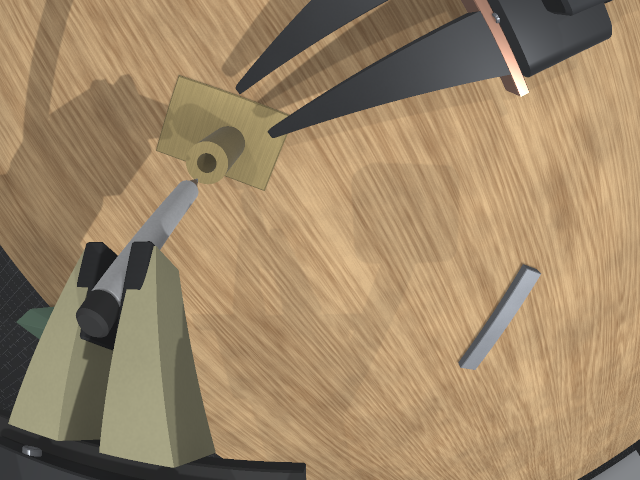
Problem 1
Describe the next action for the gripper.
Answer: Tilt the held pen's rear end 4.2° toward the top of the picture, pivoting on its leading end. Move the held pen 2.7 mm toward the top of the picture. Then push it straight in.

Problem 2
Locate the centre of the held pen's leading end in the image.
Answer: [197, 179]

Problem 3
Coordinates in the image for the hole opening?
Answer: [206, 163]

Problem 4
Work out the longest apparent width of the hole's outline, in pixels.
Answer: 20

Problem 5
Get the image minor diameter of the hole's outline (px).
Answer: 19

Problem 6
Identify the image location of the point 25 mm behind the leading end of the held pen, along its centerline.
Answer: [175, 205]

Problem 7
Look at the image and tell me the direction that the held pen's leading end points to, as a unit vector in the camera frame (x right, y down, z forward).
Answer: [0.00, -0.50, 0.86]

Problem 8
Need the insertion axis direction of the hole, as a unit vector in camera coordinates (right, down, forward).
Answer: [-0.03, -0.44, 0.90]

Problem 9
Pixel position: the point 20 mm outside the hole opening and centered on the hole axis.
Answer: [193, 175]

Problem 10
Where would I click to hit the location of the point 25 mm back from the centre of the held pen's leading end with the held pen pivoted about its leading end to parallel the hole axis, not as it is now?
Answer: [176, 200]

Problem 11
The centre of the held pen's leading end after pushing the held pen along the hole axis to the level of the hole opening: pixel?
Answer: [207, 168]
